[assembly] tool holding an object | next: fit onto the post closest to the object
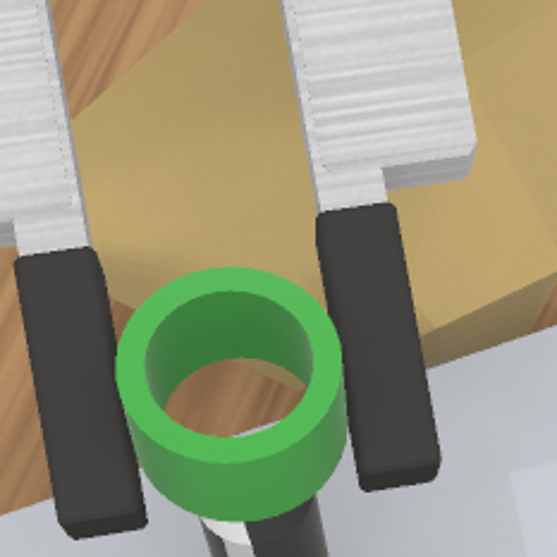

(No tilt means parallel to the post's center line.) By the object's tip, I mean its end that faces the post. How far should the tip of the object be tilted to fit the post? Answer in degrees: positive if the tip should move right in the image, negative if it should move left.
+2°
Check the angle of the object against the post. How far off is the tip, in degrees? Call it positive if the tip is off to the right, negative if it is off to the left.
-2°
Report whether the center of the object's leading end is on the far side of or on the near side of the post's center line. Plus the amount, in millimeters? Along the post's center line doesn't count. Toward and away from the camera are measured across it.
far side, 6 mm
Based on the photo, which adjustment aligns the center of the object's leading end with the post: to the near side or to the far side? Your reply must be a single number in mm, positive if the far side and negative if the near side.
-6
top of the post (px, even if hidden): (251, 482)
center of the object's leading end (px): (240, 427)
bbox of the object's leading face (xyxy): [133, 334, 347, 523]
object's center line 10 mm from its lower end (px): (232, 383)
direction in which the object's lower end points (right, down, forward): [-0.05, 0.37, 0.93]
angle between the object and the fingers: 72 deg
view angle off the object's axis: 29 deg
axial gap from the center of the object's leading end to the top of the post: 1 mm
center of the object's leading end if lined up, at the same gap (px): (250, 476)
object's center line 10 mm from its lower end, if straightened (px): (229, 384)
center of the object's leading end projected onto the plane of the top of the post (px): (242, 433)
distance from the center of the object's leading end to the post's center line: 6 mm
